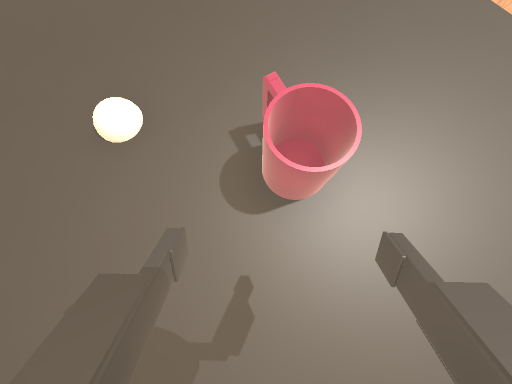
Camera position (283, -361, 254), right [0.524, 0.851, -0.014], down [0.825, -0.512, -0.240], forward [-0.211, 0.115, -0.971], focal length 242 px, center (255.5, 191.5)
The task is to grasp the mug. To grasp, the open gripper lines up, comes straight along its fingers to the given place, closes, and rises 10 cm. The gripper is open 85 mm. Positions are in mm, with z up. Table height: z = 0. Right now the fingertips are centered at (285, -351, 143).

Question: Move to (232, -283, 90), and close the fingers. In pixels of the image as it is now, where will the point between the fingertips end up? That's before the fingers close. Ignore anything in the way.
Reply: (313, 134)

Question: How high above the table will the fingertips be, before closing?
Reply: 90 mm

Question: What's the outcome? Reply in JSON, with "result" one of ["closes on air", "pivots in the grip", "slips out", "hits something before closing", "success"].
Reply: {"result": "success"}
